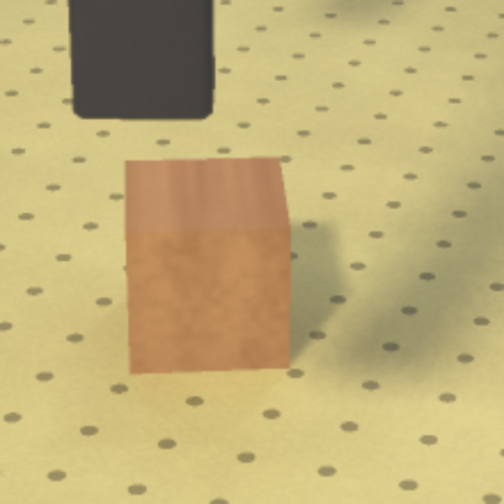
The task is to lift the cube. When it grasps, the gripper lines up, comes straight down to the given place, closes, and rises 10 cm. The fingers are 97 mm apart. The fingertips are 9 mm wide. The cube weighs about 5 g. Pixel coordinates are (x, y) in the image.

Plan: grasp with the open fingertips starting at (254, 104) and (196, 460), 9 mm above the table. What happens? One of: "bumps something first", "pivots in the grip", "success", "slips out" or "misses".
success
